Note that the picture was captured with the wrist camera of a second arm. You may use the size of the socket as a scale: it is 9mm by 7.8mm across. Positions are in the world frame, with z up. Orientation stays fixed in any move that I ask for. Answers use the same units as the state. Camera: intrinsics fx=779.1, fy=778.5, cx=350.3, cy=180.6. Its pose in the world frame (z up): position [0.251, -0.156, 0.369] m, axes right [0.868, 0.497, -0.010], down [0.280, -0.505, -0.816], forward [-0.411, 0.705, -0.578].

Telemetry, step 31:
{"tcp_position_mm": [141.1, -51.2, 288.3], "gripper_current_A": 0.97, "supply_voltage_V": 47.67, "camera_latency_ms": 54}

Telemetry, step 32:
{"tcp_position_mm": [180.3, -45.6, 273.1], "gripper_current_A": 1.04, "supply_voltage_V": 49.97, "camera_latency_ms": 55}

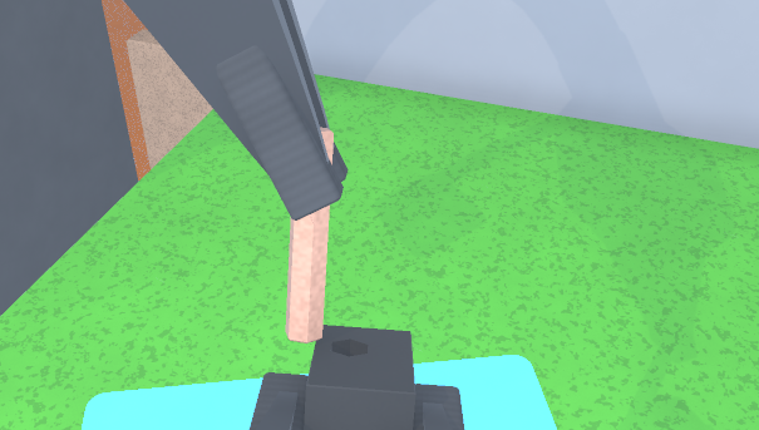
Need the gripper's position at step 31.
[141.1, -51.2, 288.3]
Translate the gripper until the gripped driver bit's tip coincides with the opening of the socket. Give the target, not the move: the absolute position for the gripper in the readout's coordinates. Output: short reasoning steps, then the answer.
Now at [180.3, -45.6, 273.1]
Move by [9.7, 3.1, -1.2]
x: 180.3 + 9.7 = 190.0
y: -45.6 + 3.1 = -42.5
z: 273.1 - 1.2 = 271.9
So: [190.0, -42.5, 271.9]
